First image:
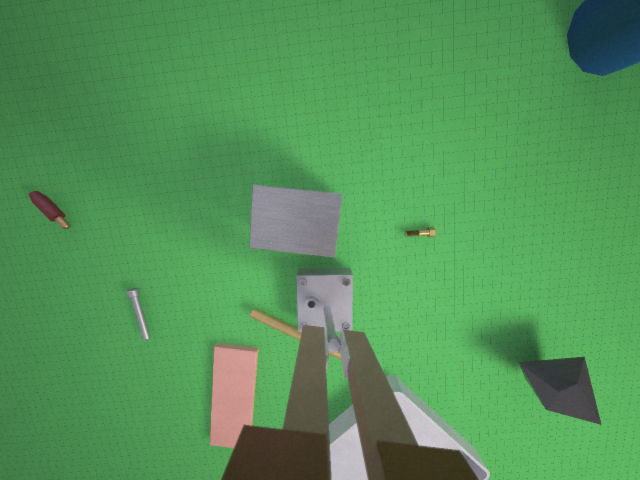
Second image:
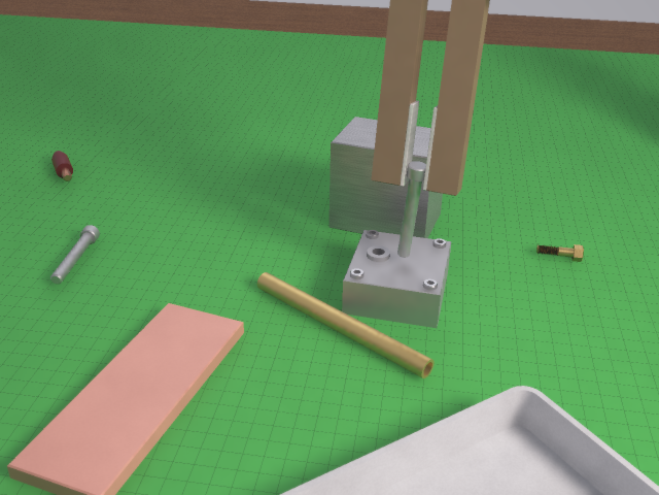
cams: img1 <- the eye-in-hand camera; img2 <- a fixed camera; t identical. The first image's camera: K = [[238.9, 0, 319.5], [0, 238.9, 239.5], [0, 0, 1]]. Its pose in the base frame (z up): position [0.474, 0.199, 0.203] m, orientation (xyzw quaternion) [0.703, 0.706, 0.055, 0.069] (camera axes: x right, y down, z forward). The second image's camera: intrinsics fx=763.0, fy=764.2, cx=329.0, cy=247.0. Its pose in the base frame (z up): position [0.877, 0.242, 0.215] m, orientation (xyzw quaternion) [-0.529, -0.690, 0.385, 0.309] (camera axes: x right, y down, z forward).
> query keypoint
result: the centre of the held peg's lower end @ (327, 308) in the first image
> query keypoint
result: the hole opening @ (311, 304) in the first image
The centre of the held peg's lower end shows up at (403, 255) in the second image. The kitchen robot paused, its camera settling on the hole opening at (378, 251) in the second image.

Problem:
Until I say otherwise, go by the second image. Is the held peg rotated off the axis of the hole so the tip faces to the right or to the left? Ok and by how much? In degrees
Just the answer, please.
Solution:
4 degrees left
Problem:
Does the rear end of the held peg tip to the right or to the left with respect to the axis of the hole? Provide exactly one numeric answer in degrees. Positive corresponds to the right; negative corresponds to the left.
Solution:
4
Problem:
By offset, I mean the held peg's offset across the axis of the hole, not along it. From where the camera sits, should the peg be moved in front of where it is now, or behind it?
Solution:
behind
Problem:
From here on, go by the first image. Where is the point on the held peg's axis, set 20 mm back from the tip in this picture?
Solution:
(329, 321)
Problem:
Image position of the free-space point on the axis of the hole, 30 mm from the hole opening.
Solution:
(309, 323)
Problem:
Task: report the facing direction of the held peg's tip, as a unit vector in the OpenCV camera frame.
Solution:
[-0.05, -0.19, 0.98]
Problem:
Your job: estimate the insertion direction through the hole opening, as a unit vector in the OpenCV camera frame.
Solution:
[0.02, -0.18, 0.98]
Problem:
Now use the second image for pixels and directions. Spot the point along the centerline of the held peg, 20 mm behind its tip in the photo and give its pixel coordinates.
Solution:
(409, 219)
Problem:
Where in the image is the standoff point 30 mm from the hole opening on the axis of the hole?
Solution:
(381, 197)
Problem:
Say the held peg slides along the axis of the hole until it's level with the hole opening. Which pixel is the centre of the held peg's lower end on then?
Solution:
(403, 258)
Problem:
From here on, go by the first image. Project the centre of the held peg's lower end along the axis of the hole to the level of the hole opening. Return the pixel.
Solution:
(327, 307)
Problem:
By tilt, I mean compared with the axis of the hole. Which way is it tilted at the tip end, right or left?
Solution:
left
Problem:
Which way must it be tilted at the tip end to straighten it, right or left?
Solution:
right
